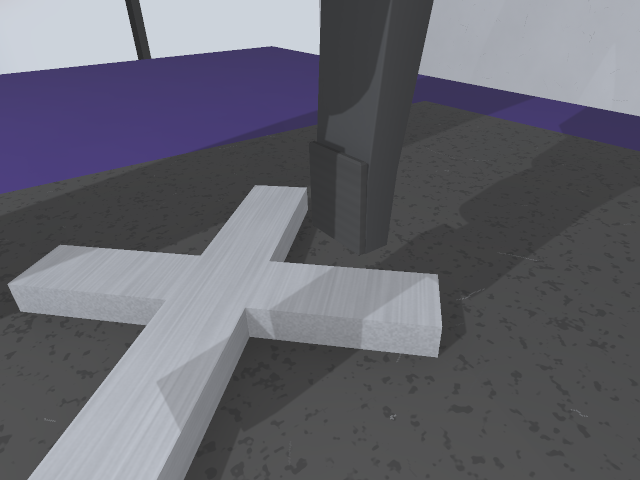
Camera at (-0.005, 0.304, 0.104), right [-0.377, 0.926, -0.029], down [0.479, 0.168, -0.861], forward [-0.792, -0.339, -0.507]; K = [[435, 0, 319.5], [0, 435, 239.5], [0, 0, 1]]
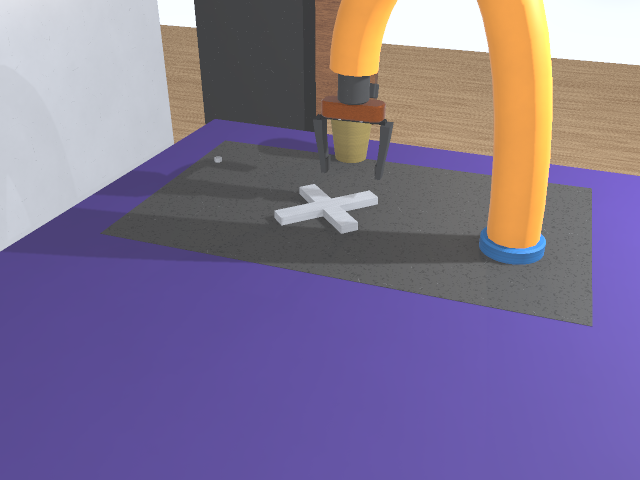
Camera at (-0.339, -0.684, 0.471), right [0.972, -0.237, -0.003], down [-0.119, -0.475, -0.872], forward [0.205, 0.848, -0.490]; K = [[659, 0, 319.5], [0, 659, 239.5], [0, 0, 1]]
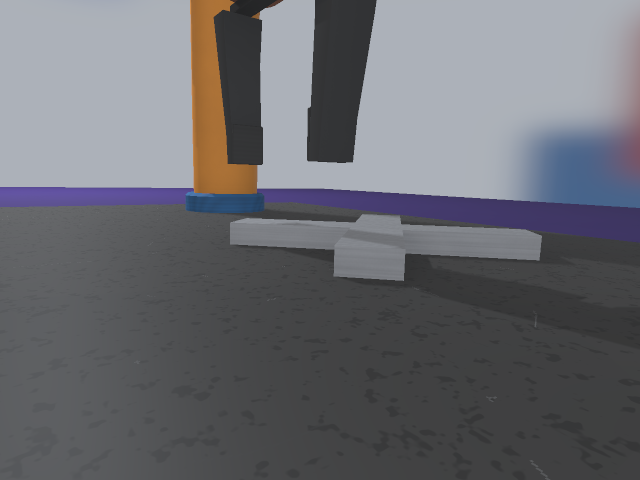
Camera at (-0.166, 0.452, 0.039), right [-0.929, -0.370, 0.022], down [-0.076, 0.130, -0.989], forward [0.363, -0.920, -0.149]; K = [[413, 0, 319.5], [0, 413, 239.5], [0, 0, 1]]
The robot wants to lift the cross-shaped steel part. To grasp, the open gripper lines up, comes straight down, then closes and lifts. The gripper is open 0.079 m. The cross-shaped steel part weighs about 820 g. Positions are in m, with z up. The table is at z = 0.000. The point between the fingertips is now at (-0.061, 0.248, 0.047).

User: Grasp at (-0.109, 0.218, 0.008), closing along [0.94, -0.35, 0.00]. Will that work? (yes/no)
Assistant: no
